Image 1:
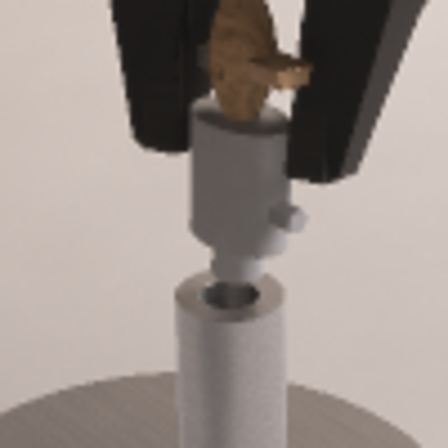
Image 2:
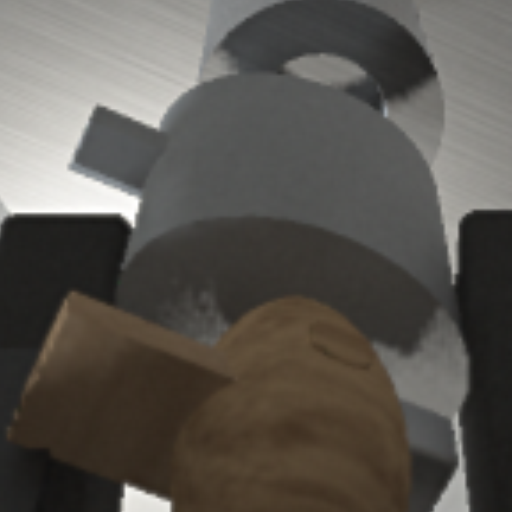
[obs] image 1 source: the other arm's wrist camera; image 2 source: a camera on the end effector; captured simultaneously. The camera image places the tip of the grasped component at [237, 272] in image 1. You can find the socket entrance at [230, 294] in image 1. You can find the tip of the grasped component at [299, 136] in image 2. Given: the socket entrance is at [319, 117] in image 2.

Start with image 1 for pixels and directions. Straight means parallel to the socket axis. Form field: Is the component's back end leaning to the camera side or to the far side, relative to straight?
The back end leans 1.8° to the far side.
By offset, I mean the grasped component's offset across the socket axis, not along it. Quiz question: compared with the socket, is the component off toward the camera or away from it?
Toward it
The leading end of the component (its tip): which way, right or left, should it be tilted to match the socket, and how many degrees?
Right, 2.2°
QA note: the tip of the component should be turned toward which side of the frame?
Right
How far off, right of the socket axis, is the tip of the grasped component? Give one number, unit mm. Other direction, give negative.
1.2
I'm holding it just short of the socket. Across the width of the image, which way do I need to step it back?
To the left.
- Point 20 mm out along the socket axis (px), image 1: [227, 177]
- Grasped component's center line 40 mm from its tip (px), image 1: [243, 28]
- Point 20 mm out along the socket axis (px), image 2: [327, 237]
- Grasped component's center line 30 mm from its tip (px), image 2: [292, 384]
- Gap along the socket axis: 4.1 mm
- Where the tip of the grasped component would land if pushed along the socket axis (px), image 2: [298, 116]
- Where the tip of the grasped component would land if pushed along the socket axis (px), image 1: [238, 296]
